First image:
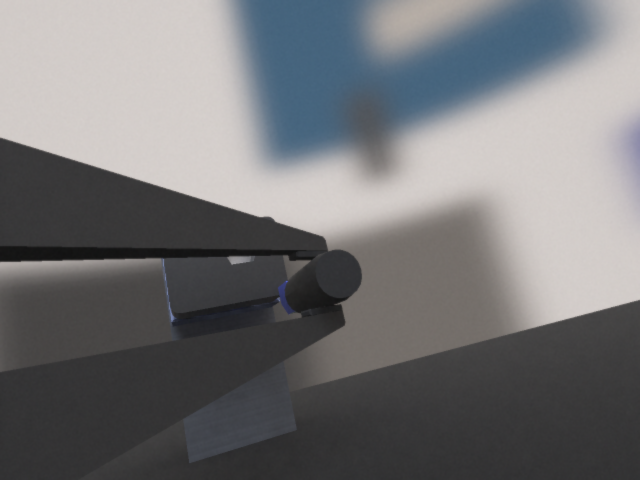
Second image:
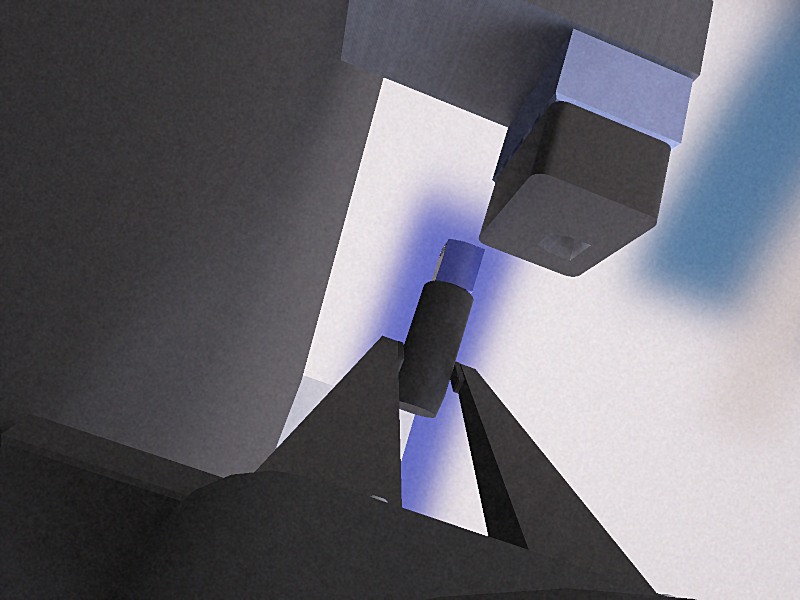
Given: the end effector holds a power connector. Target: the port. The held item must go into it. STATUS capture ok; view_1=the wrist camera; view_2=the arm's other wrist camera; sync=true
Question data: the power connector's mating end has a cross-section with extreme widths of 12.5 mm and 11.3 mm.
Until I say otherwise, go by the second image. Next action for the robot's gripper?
Shift the power connector 28.1 mm right and 10.9 mm towards the camera. Then guide it straight in.
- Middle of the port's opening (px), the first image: (240, 249)
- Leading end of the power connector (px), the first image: (295, 298)
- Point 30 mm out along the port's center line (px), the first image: (251, 226)
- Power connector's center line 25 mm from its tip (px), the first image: (312, 288)
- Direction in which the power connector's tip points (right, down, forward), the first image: [-0.29, 0.27, 0.92]
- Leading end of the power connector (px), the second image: (462, 249)
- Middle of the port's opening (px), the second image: (561, 246)
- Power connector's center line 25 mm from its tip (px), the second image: (439, 322)
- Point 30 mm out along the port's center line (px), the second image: (538, 341)
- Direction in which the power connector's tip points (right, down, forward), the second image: [0.31, -0.89, 0.33]
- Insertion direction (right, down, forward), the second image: [0.30, -0.90, 0.32]
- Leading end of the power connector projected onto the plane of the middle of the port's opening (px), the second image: (465, 238)
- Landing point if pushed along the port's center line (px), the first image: (293, 299)
